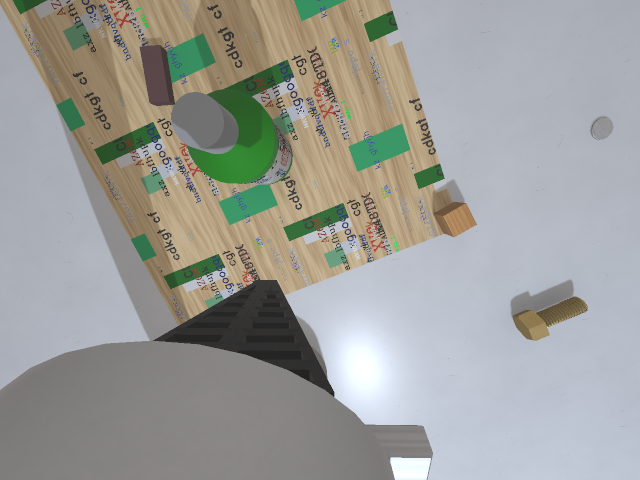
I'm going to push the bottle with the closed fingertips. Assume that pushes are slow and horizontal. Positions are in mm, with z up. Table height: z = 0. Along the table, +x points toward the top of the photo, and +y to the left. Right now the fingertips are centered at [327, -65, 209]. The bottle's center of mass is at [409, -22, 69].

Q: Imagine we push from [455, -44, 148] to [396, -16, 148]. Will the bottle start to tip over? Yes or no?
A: Yes
